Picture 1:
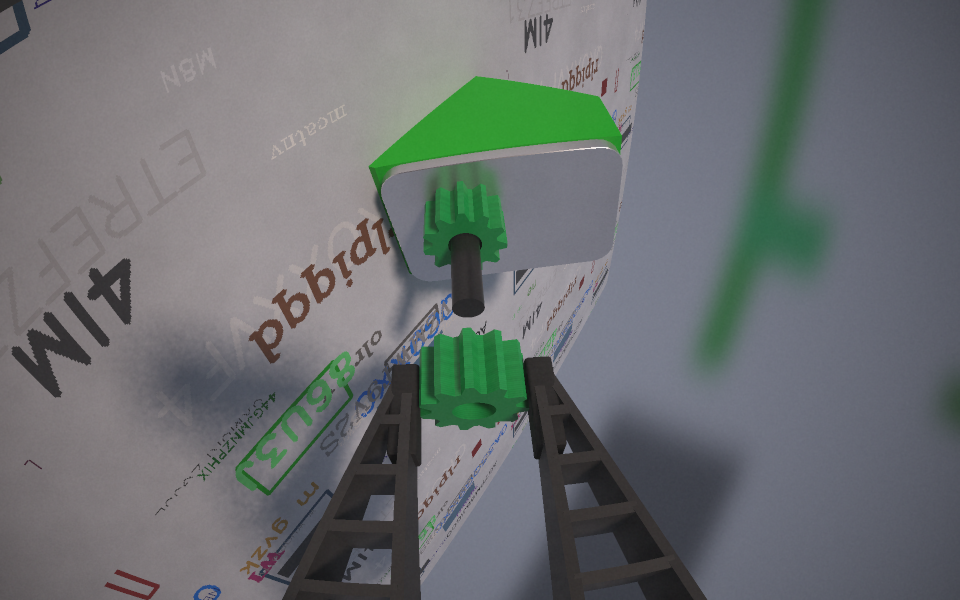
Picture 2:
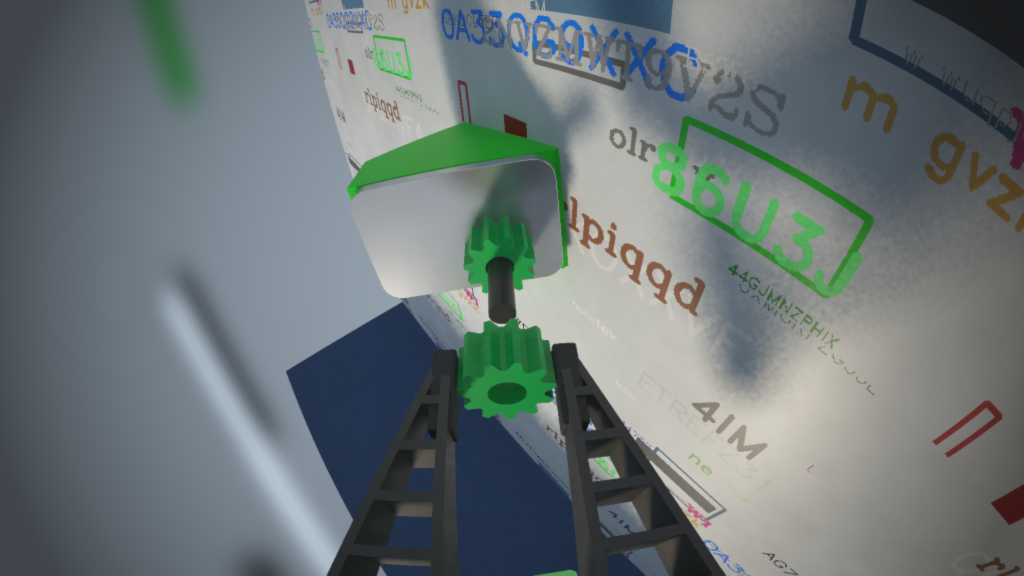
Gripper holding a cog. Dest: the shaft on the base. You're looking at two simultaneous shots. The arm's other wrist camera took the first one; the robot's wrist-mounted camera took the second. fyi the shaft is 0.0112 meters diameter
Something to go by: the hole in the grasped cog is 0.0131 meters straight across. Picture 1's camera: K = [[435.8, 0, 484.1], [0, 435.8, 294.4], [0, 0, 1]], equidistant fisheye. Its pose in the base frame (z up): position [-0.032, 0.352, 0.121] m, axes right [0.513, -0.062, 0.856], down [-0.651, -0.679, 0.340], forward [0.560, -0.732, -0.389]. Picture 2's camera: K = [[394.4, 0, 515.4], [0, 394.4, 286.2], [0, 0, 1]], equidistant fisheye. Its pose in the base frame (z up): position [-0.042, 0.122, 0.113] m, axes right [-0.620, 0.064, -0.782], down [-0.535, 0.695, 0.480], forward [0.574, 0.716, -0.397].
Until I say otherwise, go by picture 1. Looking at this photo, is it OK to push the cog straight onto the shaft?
Yes. It's lined up and straight, so push it straight on.
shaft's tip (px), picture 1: (468, 308)
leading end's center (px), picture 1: (470, 355)
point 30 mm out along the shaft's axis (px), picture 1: (472, 388)
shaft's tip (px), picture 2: (502, 314)
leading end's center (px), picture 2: (504, 350)
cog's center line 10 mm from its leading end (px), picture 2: (505, 372)
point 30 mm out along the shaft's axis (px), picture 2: (506, 374)
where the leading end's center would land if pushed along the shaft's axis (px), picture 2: (502, 314)
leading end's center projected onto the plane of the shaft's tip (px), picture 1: (468, 307)
